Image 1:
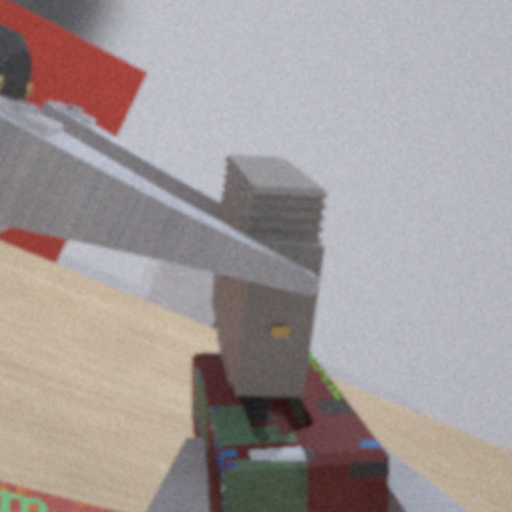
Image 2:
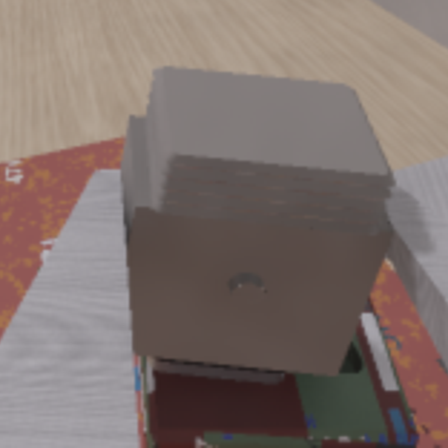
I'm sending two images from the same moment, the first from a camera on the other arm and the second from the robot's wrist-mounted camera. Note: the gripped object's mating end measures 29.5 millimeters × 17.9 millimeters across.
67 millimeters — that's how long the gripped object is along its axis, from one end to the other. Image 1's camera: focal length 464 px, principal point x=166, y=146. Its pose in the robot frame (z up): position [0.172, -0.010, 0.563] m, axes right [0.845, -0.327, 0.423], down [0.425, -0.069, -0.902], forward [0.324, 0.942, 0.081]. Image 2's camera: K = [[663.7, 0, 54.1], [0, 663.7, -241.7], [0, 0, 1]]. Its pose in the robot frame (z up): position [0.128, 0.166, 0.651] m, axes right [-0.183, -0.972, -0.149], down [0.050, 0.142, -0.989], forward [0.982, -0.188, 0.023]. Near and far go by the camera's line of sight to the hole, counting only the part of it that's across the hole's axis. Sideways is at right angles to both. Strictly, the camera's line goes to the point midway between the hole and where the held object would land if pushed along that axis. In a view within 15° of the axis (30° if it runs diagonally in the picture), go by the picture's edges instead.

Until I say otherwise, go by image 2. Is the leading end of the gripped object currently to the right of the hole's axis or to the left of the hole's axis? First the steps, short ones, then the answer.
Tip at x=208, y=331, hole at x=284, y=322
Gap along the axis ≈ 2.9 mm
Pushed straight in, it lands at x=207, y=338
Its miss has a component of 76.9 px to the left
Scale that way ≈ 4.89 px/mm
Offset = 76.9 / 4.89 = 15.7 mm
Answer: Left
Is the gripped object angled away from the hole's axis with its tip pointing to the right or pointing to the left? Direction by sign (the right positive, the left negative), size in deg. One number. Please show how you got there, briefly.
Tip at x=208, y=331
50 mm back along its center line: x=250, y=177
If it were straight, that would be at x=221, y=192
The difference has a component of 26.6 px to the right
At about 5.54 px/mm, that's 26.6 / 5.54 = 4.8 mm
Its back end leans asin(4.8 / 50) = 6° that way, so its tip points to the left
Answer: -6
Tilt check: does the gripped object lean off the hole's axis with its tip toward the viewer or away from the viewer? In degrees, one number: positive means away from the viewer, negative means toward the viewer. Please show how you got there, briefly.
Tip at x=208, y=331
50 mm back along its center line: x=250, y=177
If it were straight, that would be at x=221, y=192
The difference has a component of 26.2 px away from the viewer
At about 4.87 px/mm, that's 26.2 / 4.87 = 5.4 mm
Its back end leans asin(5.4 / 50) = 6° that way, so its tip points toward the viewer
Answer: -6
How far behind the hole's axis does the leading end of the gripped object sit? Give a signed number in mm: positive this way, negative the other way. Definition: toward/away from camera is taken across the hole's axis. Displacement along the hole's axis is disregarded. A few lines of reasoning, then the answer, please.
Image 2: tip at x=208, y=331, hole at x=284, y=322
Image 1: tip at x=248, y=362, hole at x=273, y=404
Let g be the gap along the axis, d the offset away from image 2's camera, and s the offset to the right in image 2
s ≈ -15.7 mm
In image 2 it looks -8.2 mm out along the axis: 0.45 g + 0.89 d + 0.07 s = -8.2
In image 1 it looks 11.3 mm out along the axis: 0.84 g - 0.04 d - 0.54 s = 11.3
Solving: g = 2.9 mm, d = -9.4 mm
Answer: -9.4
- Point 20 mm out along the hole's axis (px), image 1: x=273, y=339
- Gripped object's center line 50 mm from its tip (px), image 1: x=264, y=221
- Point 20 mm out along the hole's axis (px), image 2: x=293, y=273
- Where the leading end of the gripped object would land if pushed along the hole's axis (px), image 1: x=248, y=371
